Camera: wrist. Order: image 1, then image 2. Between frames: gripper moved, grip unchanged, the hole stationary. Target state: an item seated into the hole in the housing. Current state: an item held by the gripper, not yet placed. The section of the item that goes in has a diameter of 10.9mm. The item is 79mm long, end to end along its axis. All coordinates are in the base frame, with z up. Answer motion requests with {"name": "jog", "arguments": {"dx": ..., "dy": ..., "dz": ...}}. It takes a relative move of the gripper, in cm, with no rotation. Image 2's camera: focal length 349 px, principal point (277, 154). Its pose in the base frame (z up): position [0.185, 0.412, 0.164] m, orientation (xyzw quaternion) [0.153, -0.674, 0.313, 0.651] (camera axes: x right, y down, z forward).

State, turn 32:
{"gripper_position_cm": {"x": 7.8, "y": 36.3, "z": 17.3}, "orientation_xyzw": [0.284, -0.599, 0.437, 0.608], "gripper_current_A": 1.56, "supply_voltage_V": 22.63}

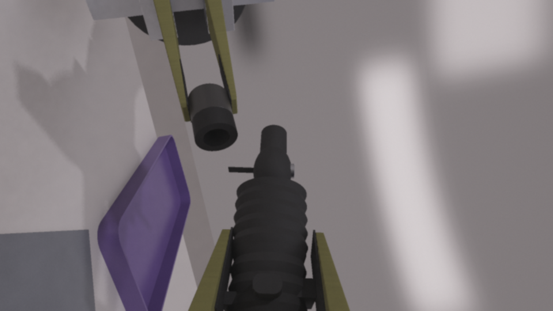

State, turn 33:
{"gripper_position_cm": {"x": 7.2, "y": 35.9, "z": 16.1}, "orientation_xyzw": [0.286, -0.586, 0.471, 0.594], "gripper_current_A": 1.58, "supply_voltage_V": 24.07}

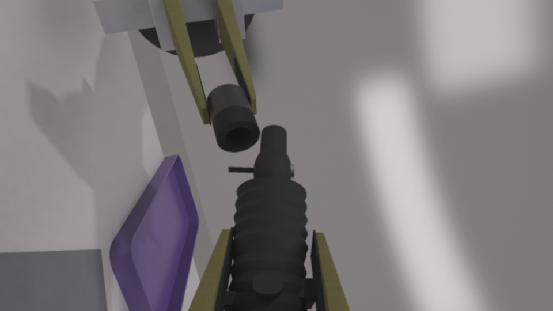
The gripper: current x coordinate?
7.2 cm
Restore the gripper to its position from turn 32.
{"name": "jog", "arguments": {"dx": 0.6, "dy": 0.4, "dz": 1.2}}
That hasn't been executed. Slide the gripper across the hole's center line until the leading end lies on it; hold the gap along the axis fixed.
{"name": "jog", "arguments": {"dx": 0.1, "dy": 0.1, "dz": -1.5}}
